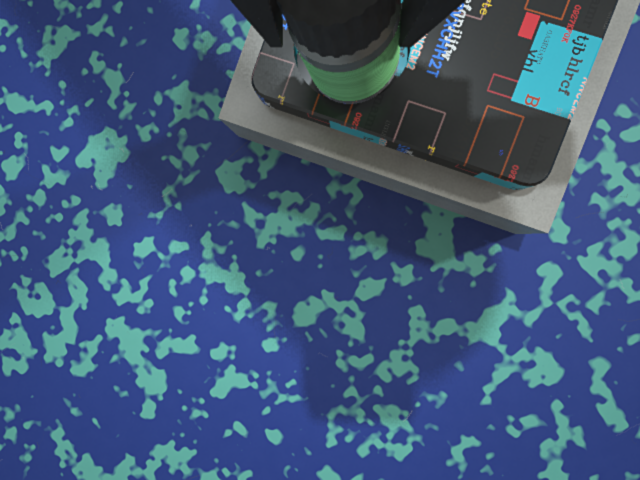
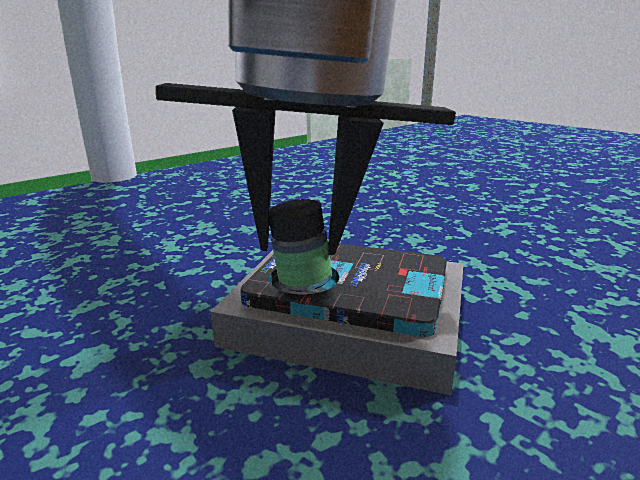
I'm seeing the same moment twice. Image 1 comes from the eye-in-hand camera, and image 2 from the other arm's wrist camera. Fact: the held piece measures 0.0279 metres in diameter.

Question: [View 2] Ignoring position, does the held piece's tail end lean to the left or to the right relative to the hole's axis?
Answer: left
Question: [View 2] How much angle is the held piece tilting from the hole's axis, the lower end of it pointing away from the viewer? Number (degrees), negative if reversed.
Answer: 0.4
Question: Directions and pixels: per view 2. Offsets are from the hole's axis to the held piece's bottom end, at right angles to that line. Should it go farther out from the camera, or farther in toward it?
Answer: Farther out from the camera, 7 mm.
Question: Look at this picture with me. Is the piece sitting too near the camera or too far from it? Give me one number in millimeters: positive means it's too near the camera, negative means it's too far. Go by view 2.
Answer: +7 mm
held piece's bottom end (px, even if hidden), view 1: x=354, y=61
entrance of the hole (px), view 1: x=351, y=43
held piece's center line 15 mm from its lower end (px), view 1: x=347, y=33
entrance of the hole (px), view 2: x=304, y=276
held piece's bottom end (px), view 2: x=306, y=280
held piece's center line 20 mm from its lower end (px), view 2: x=300, y=245
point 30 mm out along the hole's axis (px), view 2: x=303, y=224
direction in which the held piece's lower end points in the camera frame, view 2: [0.13, 0.91, 0.40]
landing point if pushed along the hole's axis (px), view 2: x=306, y=282
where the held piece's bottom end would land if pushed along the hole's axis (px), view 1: x=354, y=64
